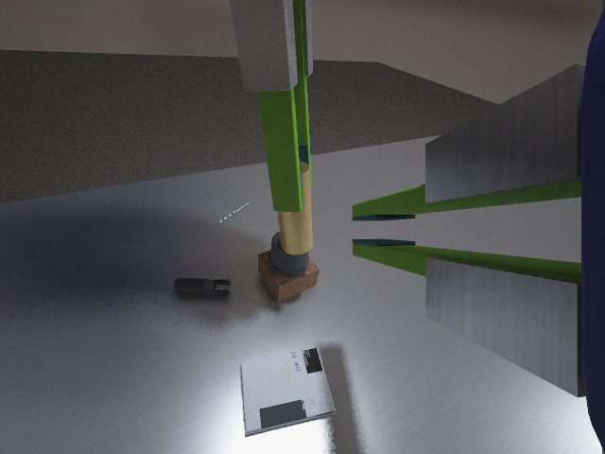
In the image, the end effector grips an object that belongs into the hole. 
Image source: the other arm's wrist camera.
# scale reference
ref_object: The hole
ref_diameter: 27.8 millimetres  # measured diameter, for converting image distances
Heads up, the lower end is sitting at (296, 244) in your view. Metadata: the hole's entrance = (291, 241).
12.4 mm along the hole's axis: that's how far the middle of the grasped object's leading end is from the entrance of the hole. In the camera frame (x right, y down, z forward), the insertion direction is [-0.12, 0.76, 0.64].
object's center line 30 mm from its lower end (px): (294, 215)
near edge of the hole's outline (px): (289, 252)
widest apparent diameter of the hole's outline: 29 px
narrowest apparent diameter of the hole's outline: 20 px
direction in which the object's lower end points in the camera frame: [0.05, 0.81, 0.59]
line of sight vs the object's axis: 51°
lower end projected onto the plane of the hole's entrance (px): (295, 254)
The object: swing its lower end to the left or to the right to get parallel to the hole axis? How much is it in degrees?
left, 10°
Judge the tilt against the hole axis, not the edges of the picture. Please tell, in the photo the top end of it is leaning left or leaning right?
left
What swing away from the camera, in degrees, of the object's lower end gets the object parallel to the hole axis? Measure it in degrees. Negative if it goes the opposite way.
4
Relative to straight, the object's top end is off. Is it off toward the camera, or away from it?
away
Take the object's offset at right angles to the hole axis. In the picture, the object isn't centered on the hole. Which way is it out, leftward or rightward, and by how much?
Rightward, 5.6 mm
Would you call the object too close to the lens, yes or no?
Yes
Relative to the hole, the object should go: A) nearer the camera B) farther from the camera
B
